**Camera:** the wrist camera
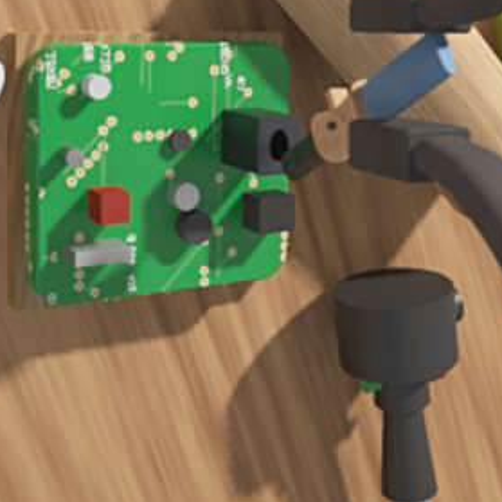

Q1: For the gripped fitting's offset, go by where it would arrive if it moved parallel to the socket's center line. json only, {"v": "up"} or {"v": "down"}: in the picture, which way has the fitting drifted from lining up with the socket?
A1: {"v": "down"}
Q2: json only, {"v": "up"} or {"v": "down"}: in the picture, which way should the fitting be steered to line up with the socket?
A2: {"v": "up"}
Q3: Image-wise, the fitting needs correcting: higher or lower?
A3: Higher
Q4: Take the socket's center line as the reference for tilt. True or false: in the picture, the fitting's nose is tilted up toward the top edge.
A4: False
